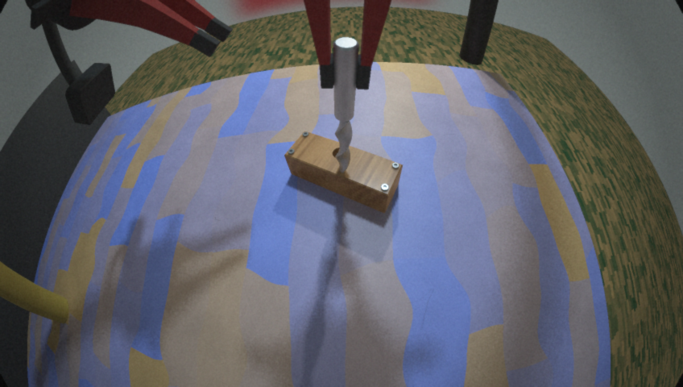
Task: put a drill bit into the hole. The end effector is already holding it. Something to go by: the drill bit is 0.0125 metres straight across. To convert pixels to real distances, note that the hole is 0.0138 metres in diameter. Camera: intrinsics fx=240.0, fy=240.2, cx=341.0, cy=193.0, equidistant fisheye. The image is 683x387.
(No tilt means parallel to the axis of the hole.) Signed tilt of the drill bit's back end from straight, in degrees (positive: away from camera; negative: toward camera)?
-8.9°

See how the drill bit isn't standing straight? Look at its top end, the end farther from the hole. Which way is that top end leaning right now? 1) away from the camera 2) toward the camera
2

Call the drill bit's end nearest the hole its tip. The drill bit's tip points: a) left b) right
a

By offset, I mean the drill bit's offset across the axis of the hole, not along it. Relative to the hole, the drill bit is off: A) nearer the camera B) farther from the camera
A

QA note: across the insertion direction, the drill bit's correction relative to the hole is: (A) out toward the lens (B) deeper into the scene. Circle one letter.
B

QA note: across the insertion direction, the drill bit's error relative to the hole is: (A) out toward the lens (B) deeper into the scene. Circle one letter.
A
